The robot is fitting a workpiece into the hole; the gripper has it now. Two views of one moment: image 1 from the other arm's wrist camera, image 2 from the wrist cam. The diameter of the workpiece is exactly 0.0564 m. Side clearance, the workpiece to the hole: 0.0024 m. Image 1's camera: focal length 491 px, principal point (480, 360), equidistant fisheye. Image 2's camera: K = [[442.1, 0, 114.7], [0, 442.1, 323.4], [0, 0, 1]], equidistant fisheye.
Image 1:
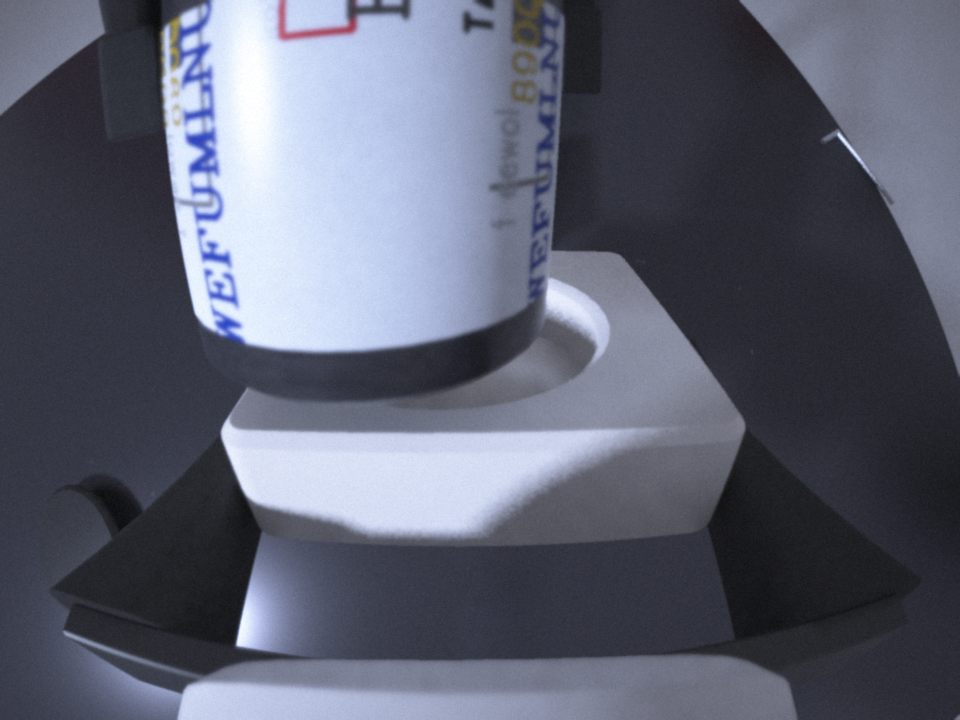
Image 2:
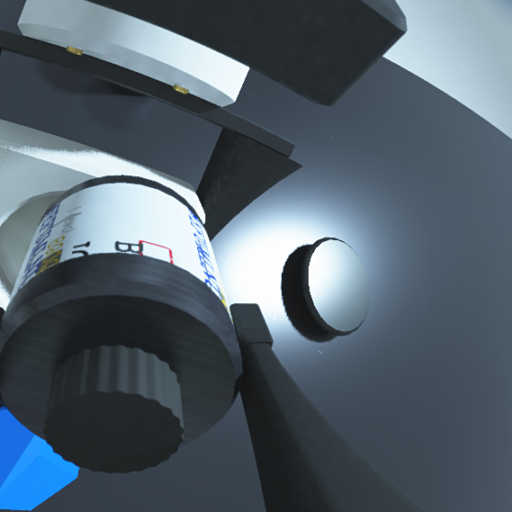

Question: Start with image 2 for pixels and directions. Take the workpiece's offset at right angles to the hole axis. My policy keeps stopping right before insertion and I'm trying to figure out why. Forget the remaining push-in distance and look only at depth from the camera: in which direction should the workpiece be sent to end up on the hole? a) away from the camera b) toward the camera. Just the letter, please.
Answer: a

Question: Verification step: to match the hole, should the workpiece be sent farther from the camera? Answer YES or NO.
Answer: YES

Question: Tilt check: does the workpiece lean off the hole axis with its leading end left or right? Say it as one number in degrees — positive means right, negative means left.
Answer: 2

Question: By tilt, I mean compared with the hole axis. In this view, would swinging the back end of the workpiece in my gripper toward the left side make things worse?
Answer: Yes
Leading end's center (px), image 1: (372, 316)
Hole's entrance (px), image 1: (450, 316)
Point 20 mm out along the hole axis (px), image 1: (446, 222)
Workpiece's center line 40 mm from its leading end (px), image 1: (362, 67)
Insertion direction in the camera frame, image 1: [0.01, 0.86, 0.50]
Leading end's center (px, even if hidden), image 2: (121, 255)
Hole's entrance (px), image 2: (71, 275)
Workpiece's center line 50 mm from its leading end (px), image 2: (116, 365)
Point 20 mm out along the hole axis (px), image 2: (66, 309)
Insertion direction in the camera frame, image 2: [-0.01, -0.64, 0.77]
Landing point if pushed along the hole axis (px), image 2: (120, 241)
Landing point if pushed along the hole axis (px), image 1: (378, 364)
